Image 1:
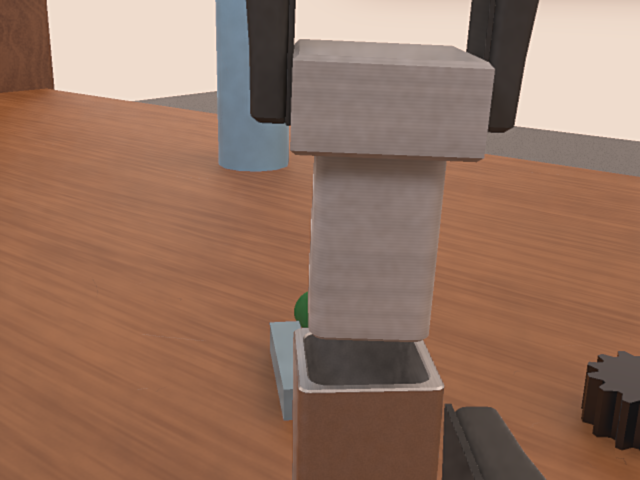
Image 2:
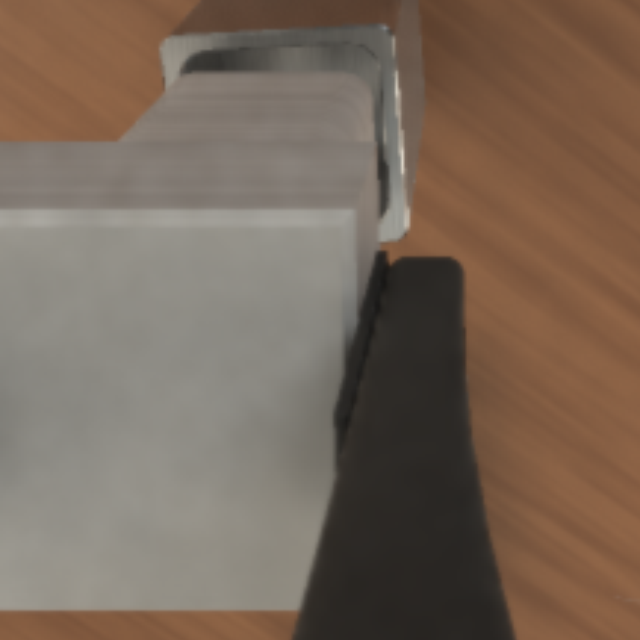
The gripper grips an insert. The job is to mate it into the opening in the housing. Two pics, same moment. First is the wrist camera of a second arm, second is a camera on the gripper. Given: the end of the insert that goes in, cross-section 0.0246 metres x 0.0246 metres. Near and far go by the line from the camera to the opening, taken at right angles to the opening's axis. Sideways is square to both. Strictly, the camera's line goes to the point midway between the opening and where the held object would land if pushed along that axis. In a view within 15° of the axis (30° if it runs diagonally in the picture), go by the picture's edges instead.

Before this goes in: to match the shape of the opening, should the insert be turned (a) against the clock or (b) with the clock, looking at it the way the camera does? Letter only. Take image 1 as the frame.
a
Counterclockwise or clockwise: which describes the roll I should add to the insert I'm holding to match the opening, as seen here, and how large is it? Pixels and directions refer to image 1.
Counterclockwise, 3°.
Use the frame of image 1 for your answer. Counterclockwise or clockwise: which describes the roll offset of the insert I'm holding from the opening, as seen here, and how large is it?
Clockwise, 3°.
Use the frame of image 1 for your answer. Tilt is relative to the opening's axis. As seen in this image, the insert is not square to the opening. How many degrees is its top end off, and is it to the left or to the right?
2 degrees, to the right
